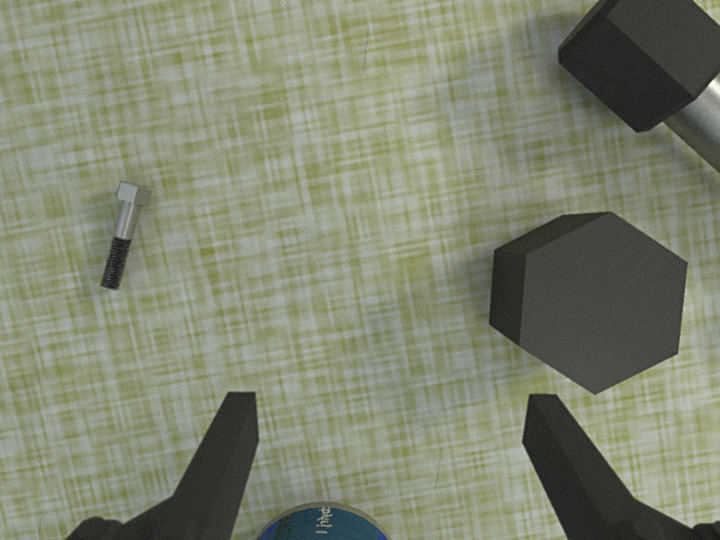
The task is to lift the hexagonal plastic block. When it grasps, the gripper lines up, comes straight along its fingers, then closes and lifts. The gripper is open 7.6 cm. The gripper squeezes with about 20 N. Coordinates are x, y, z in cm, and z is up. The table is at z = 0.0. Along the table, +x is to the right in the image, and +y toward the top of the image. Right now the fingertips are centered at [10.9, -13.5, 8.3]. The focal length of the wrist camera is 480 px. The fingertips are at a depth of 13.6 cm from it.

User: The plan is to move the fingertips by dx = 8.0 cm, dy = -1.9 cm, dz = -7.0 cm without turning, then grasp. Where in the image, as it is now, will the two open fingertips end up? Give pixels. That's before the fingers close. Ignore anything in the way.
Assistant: [476, 395] and [651, 397]

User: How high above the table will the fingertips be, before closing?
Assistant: 1.2 cm

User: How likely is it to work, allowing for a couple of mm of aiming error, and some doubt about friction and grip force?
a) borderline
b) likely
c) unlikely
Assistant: c
